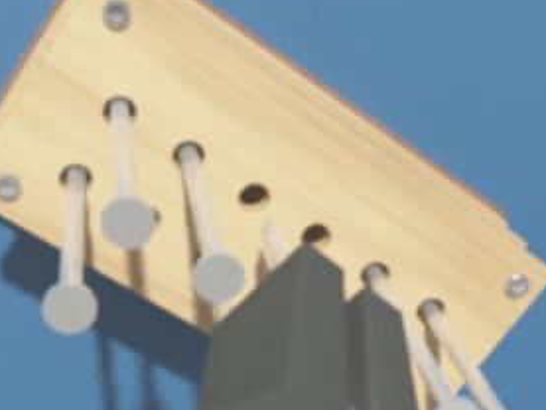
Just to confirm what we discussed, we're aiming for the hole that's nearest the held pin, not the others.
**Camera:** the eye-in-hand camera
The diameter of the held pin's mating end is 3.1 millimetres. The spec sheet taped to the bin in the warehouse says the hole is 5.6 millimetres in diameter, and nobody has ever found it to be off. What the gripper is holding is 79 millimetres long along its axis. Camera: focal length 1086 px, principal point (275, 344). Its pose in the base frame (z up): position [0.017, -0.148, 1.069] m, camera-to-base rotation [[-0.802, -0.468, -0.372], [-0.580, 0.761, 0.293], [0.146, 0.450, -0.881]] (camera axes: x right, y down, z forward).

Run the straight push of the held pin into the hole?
Yes. It's lined up and straight, so push it straight in.
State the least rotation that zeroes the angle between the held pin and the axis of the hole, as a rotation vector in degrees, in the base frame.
[0, 0, 0]
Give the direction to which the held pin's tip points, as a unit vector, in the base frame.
[0.00, 0.00, -1.00]
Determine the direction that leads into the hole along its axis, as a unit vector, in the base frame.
[0.00, 0.00, -1.00]
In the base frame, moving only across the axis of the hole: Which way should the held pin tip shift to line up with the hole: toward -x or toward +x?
+x
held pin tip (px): (265, 222)
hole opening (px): (254, 199)
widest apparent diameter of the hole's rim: 32 px
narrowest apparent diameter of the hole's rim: 30 px
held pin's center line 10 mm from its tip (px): (274, 244)
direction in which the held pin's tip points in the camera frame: [-0.14, -0.45, 0.88]
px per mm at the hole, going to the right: 5.7
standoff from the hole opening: 10.4 mm
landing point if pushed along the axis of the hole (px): (257, 201)
